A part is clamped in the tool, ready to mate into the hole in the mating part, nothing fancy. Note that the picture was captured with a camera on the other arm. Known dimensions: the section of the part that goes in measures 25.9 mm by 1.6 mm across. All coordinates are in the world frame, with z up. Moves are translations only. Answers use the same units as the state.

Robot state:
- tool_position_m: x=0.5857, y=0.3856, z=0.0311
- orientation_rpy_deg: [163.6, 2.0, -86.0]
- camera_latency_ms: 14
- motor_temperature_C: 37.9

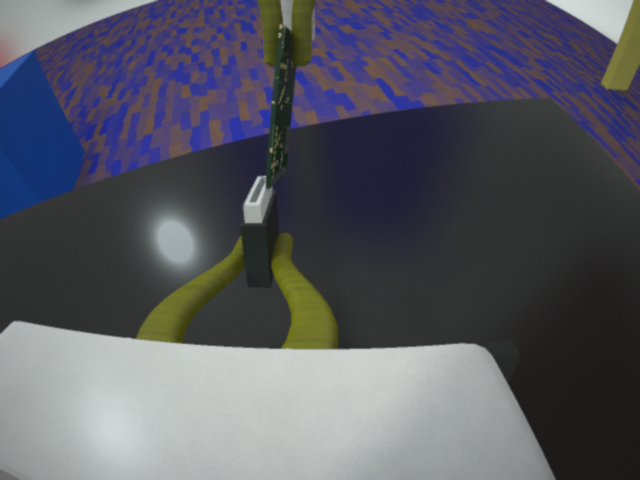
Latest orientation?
[163.6, 2.0, -86.0]
